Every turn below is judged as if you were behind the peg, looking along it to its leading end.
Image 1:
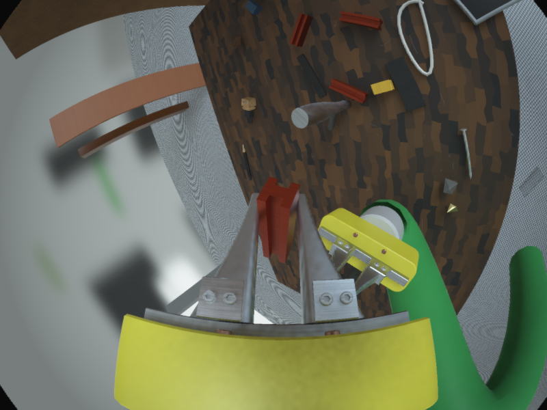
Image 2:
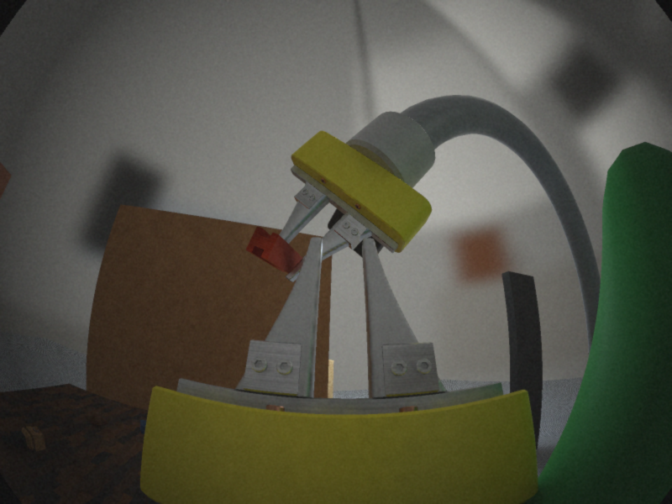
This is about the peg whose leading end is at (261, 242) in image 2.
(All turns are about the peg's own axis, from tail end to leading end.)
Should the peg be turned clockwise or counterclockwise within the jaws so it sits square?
Counterclockwise
